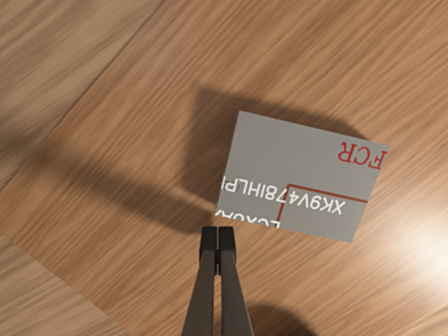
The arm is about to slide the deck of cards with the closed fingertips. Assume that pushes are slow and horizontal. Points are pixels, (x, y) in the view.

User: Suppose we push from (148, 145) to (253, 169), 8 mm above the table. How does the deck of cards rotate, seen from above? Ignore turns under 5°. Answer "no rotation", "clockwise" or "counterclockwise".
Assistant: no rotation
